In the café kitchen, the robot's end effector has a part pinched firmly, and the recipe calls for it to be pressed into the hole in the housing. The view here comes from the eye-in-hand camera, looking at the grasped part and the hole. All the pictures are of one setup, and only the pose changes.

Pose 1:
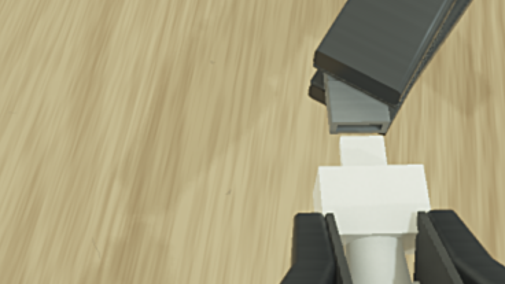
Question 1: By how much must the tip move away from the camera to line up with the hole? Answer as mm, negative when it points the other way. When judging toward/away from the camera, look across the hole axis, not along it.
0.0
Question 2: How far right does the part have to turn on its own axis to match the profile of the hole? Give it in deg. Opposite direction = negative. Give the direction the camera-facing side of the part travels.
0
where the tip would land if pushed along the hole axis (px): (359, 127)

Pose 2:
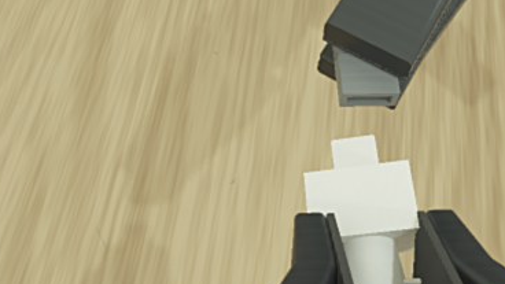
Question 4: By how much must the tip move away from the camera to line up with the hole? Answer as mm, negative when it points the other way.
-2.9
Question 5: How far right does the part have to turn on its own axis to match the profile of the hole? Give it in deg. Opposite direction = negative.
+13
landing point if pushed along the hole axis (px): (349, 108)

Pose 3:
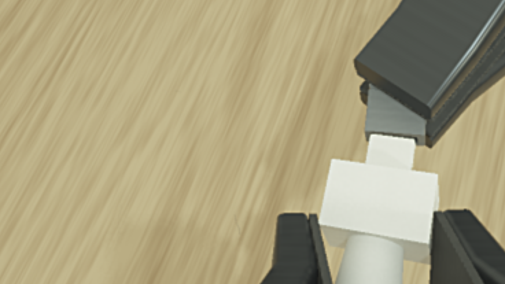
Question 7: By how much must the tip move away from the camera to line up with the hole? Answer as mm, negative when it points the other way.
+3.2
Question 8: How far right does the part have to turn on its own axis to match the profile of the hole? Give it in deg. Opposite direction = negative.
+1
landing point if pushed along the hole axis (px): (393, 132)
